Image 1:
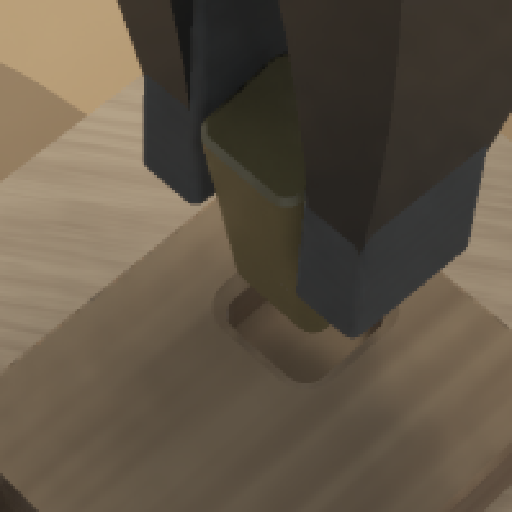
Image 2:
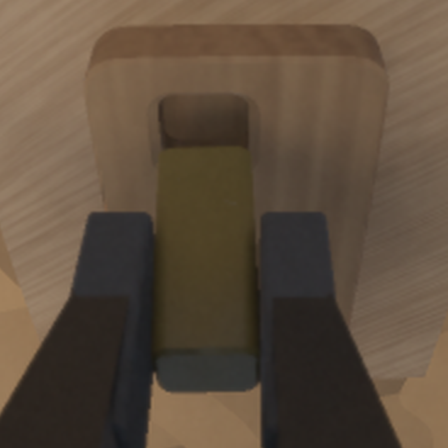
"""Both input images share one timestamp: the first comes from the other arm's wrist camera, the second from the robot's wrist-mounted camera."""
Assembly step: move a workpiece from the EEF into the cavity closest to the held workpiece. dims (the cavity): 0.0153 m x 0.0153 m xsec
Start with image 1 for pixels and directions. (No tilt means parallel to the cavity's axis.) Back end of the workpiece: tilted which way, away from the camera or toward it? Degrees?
Toward the camera, 8°
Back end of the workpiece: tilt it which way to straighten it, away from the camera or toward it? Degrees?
Away from the camera, 8°
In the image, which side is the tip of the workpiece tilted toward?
Right
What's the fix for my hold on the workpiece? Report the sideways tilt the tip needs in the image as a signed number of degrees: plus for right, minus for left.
-5°
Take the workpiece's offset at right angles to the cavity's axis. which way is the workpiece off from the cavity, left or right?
right
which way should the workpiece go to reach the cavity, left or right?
left
